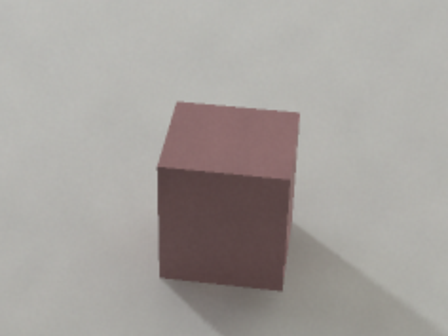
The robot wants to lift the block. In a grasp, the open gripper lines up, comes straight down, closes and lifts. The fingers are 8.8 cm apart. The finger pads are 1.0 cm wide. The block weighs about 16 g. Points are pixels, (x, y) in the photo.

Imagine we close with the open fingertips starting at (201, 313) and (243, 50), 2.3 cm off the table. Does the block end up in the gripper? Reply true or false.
true
